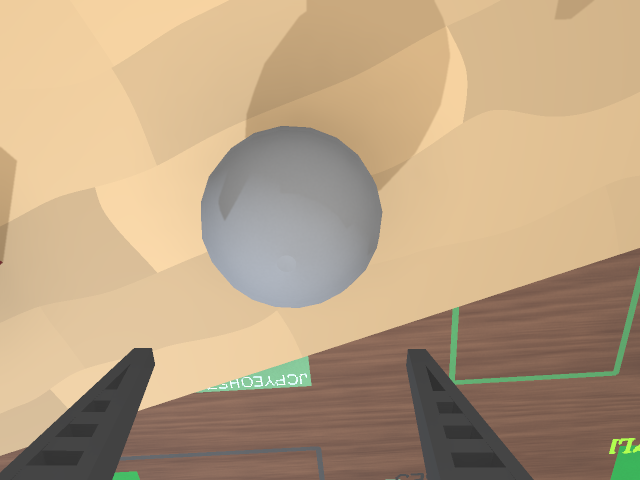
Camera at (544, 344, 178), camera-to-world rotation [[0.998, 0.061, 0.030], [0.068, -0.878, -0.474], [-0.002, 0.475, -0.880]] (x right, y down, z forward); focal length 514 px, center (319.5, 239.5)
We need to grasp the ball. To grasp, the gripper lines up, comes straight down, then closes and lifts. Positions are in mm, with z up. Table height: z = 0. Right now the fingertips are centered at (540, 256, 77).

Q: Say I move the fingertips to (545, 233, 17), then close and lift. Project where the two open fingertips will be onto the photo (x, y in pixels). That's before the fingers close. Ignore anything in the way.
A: (218, 295) and (388, 296)

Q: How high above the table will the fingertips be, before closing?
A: 17 mm

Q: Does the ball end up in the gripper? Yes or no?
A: No

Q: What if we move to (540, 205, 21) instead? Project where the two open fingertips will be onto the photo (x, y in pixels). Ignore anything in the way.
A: (205, 360) and (367, 360)

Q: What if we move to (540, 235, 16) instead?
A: (205, 289) and (374, 289)

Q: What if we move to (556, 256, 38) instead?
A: (238, 275) and (437, 276)

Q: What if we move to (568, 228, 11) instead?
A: (280, 300) and (443, 301)
